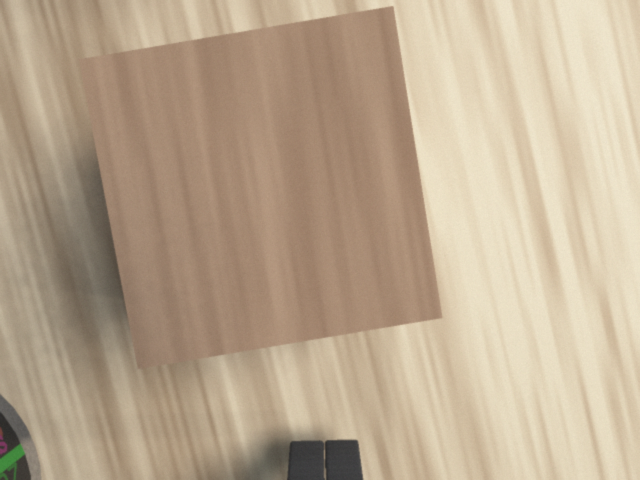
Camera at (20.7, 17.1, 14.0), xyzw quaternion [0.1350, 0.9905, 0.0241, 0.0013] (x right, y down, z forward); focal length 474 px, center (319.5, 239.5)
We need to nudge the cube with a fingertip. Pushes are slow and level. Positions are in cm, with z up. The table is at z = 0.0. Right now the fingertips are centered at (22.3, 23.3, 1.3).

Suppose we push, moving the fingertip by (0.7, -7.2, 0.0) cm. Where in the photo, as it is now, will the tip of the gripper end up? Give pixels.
(225, 202)

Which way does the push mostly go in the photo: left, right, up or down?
up

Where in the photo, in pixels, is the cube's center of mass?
(277, 197)

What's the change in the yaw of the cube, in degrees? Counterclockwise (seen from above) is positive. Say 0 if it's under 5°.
-26
